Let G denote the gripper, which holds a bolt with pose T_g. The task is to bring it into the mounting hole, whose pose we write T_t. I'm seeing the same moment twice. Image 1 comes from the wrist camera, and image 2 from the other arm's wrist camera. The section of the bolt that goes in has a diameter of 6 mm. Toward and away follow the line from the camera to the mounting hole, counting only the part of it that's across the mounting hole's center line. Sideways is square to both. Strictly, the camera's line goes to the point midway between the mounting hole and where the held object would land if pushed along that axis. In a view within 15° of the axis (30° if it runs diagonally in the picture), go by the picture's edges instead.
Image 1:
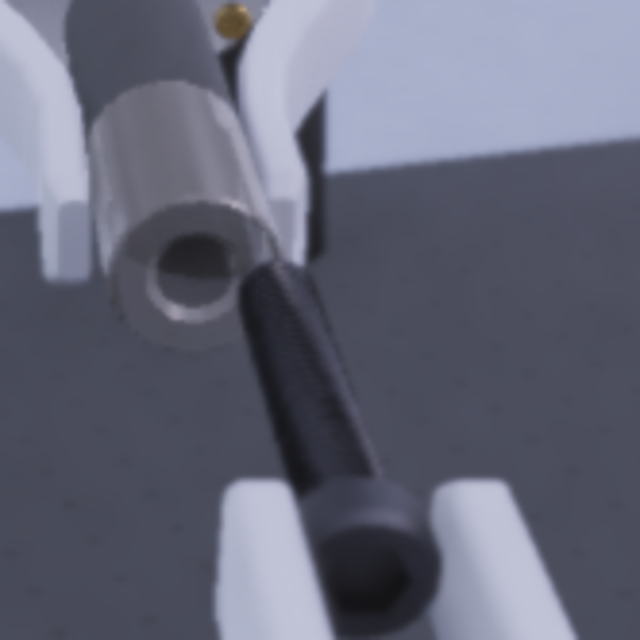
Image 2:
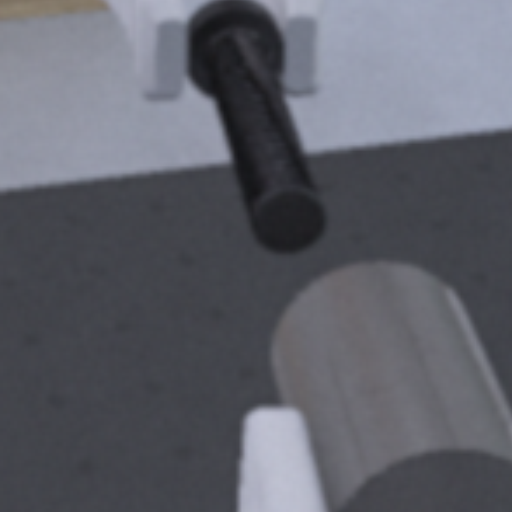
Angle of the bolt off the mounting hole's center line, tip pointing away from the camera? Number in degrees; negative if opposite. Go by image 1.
0.0
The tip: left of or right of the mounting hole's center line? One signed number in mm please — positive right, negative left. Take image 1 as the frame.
5
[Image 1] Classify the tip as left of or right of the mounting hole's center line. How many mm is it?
Right, 5 mm
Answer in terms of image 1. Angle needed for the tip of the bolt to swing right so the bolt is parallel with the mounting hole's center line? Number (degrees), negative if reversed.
0.0
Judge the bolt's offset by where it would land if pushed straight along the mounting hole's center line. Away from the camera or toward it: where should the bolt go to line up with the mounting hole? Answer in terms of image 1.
Away from it
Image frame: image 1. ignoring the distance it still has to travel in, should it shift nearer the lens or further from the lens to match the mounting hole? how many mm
further from the lens, 3 mm
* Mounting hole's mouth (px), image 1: (196, 277)
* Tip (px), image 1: (274, 292)
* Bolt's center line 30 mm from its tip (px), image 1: (347, 517)
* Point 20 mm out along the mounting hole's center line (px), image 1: (229, 405)
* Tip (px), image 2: (289, 222)
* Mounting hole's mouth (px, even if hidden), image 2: (369, 346)
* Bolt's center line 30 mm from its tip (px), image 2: (239, 68)
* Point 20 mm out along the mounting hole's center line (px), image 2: (323, 219)
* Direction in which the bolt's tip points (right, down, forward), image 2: [0.02, 0.46, -0.89]
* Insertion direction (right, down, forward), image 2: [0.02, 0.46, -0.89]
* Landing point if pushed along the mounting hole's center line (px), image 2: (313, 293)
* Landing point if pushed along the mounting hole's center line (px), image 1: (253, 226)
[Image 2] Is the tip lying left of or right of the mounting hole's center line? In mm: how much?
Left, 3 mm
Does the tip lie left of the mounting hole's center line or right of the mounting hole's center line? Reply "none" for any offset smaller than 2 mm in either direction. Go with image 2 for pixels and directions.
Left
